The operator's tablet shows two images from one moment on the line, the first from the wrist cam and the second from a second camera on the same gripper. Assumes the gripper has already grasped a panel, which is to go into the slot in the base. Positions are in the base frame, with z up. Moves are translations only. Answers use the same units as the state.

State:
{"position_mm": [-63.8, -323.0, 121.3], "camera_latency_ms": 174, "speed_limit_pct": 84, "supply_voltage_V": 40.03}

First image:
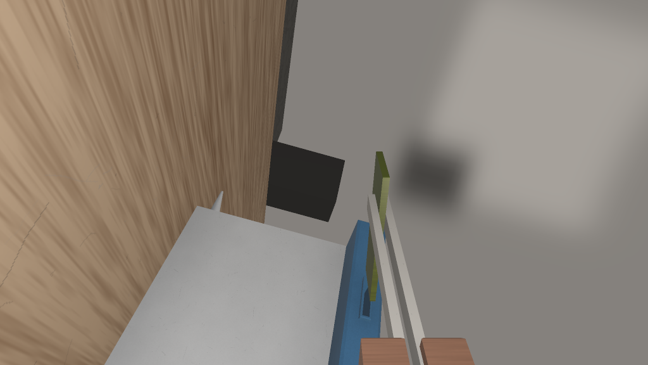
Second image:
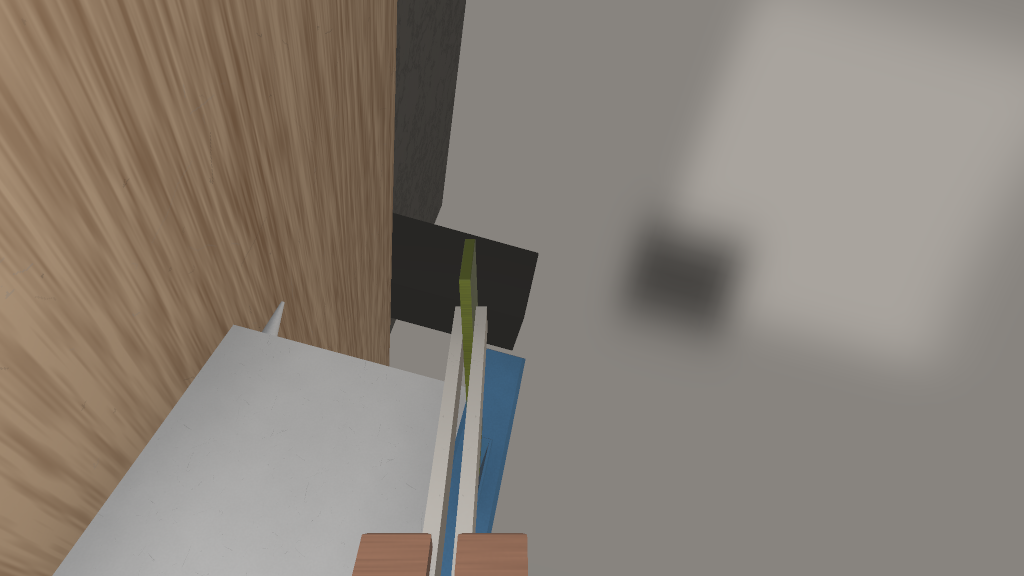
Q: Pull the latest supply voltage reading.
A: 40.03 V
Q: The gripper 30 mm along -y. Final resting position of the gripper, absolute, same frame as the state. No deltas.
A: [-63.8, -353.0, 121.3]
